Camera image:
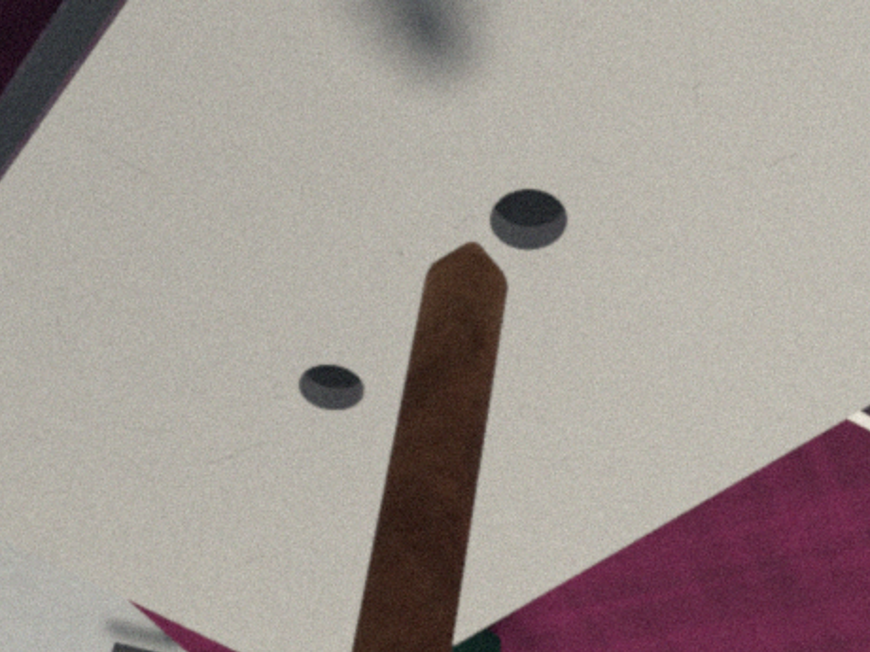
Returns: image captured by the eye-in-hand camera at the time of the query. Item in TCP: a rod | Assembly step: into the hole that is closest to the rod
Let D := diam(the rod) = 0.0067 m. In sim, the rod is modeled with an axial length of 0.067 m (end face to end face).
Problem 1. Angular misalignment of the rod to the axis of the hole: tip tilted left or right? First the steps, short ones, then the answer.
Tip at (472, 250)
30 mm back along its center line: (420, 542)
If it were straight, that would be at (444, 545)
The difference has a component of 23.3 px left
At about 14.1 px/mm, that's 23.3 / 14.1 = 1.7 mm
Its rear end leans asin(1.7 / 30) = 3° that way, so its tip points right
=> Right
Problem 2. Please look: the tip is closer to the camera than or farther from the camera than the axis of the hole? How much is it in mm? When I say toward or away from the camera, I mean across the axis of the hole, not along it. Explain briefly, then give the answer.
Tip at (472, 250), hole at (528, 220)
Gap along the axis ≈ 11.7 mm
Pushed straight in, it lands at (481, 155)
Its miss has a component of 62.0 px closer to the camera
Scale that way ≈ 9.26 px/mm
Offset = 62.0 / 9.26 = 6.7 mm
=> 6.7 mm closer
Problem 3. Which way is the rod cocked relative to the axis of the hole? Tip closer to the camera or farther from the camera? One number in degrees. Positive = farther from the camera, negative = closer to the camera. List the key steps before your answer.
Tip at (472, 250)
30 mm back along its center line: (420, 542)
If it were straight, that would be at (444, 545)
The difference has a component of 0.8 px closer to the camera
At about 8.46 px/mm, that's 0.8 / 8.46 = 0.1 mm
Its rear end leans asin(0.1 / 30) = 0° that way
=> 0
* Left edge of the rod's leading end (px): (461, 249)
